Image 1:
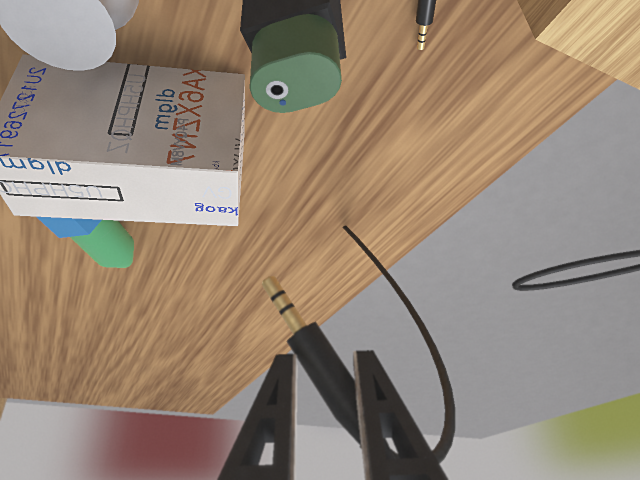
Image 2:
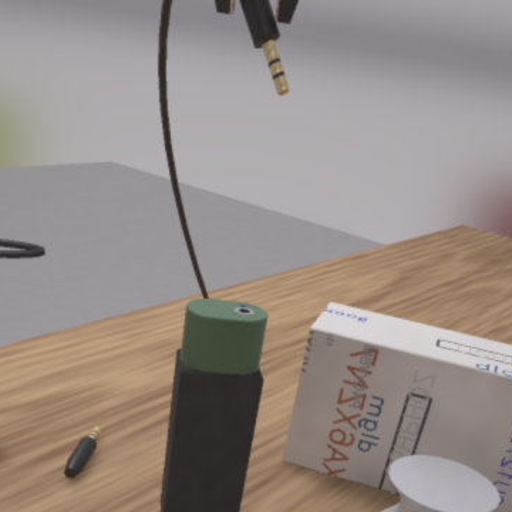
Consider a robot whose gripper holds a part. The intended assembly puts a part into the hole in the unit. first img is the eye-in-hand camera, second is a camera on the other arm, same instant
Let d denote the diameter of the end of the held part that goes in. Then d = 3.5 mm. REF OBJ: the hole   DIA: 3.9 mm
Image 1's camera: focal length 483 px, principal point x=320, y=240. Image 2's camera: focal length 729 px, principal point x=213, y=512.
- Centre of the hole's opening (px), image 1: x=277, y=90
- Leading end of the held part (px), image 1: x=267, y=278
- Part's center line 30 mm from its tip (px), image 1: x=343, y=397
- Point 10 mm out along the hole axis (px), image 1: x=276, y=113
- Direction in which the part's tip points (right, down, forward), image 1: [-0.55, -0.79, 0.26]
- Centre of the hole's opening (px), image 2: x=244, y=311
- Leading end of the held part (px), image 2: x=284, y=93
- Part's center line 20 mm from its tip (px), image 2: x=259, y=18
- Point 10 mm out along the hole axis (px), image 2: x=249, y=280
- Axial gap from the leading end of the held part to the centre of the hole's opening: 63 mm
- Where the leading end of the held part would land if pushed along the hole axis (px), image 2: x=248, y=311
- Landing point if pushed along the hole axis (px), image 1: x=272, y=90

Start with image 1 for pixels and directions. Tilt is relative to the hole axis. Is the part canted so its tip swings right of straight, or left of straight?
Left

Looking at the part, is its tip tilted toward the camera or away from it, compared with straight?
toward

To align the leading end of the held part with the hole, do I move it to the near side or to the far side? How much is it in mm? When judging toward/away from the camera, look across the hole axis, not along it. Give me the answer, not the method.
0 mm
